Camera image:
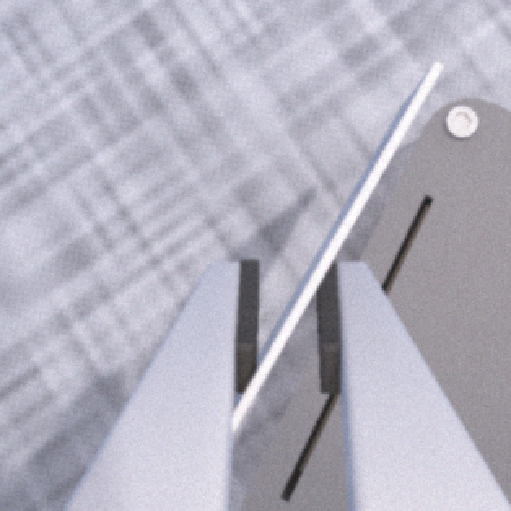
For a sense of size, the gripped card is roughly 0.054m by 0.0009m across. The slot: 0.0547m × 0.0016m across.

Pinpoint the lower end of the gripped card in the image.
[315, 260]
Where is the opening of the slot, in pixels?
[358, 345]
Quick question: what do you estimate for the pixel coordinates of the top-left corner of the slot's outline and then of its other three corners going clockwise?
[423, 198], [432, 202], [290, 498], [281, 493]
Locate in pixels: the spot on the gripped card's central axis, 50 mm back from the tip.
[307, 283]
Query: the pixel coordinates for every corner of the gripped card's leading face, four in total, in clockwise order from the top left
[395, 115], [400, 118], [233, 410], [228, 407]
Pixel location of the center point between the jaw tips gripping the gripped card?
[288, 280]
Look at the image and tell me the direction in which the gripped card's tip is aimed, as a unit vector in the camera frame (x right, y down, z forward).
[0.04, 0.18, 0.98]
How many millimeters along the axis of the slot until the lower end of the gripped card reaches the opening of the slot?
Unclear from nearly end-on: roughly 16 to 41 mm. A look from the side would help.
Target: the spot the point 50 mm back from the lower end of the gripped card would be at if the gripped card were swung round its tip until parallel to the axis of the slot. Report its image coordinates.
[281, 255]
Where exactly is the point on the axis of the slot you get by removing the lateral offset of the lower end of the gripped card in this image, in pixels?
[350, 351]
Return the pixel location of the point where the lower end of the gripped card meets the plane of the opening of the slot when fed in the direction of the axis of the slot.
[326, 262]
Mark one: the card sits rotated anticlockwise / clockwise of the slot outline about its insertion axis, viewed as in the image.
clockwise
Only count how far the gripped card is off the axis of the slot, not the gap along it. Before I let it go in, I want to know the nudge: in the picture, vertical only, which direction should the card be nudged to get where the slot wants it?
Down
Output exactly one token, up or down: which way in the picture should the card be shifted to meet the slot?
down
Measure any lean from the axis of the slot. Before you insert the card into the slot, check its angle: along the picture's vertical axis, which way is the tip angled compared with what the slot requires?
Up
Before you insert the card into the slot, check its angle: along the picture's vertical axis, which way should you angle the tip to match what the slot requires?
Down
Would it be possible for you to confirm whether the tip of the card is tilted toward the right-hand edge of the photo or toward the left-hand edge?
It is tilted toward the left-hand edge.
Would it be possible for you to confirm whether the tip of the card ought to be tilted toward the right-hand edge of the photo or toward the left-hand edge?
It ought to be tilted toward the right-hand edge.
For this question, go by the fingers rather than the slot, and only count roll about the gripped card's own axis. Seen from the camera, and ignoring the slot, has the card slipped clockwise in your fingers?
Yes
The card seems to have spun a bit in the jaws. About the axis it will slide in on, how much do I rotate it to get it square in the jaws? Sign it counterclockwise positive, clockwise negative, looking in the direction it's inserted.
31°
